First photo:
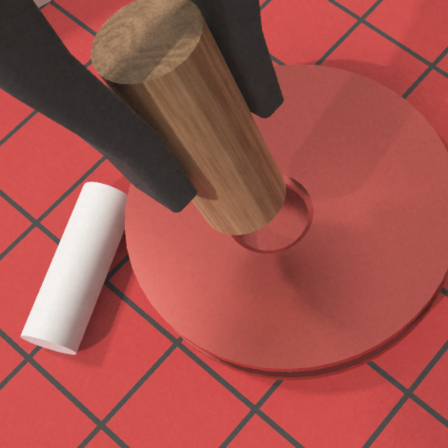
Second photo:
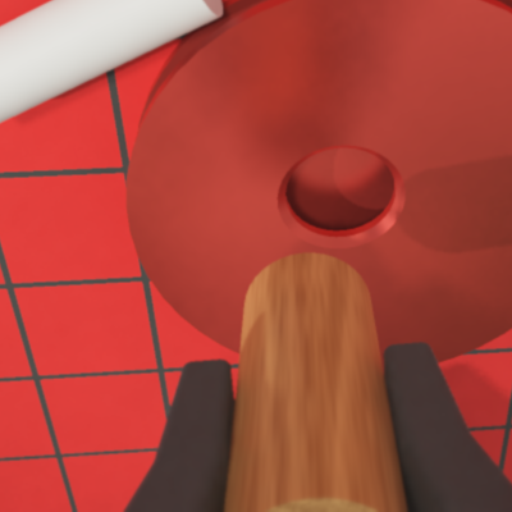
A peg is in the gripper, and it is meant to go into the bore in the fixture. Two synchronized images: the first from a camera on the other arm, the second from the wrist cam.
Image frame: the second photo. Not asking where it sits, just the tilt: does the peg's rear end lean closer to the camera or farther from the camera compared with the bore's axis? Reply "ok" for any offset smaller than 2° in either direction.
closer

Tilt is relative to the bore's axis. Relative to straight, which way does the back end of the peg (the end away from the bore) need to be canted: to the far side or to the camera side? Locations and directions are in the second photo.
Far side

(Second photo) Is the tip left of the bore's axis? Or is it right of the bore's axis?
left

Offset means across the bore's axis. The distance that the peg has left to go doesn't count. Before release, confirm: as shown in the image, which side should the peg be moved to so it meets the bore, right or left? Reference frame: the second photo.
Right

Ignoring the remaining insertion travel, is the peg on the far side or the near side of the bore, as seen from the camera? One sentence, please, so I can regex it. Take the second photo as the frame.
It is on the far side.

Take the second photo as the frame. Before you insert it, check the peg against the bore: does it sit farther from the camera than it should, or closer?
Farther

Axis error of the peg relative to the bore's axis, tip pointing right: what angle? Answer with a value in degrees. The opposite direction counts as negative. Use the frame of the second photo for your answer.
0
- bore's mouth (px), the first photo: (269,212)
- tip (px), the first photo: (243,196)
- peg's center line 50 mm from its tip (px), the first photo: (173,81)
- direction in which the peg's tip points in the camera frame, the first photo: [0.20, 0.44, 0.88]
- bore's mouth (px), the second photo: (341,199)
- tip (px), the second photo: (308,309)
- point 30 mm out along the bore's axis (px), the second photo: (353,286)
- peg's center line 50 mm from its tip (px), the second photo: (315,494)
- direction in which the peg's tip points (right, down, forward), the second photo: [-0.05, -0.34, 0.94]
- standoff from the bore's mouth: 31.7 mm
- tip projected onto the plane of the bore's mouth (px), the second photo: (301,214)
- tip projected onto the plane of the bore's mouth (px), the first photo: (259,239)

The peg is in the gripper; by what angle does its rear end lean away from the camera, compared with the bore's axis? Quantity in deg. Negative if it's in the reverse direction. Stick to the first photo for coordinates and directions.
10

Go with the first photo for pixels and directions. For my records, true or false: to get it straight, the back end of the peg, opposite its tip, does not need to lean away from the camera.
True
